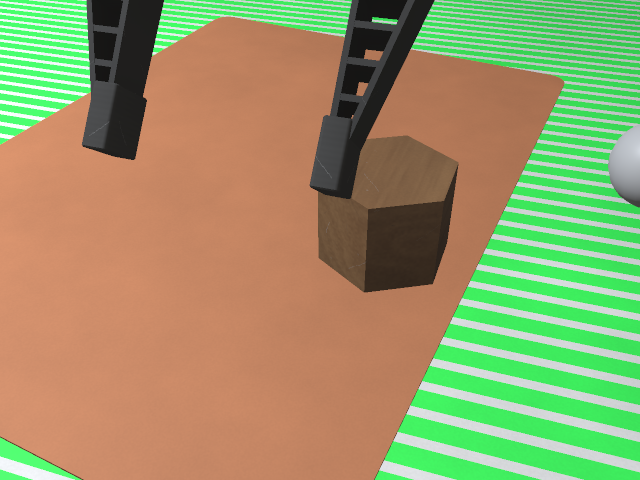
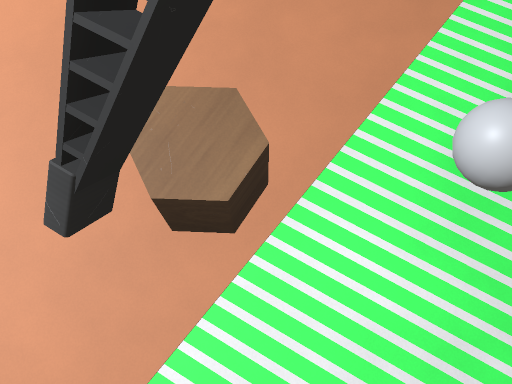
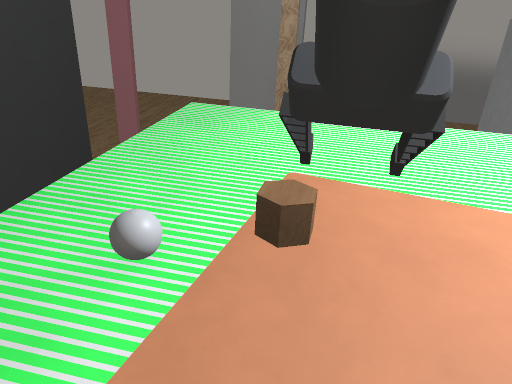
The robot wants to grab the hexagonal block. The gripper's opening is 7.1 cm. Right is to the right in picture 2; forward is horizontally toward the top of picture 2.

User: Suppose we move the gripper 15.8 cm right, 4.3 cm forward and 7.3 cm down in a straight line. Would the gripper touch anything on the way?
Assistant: Yes.
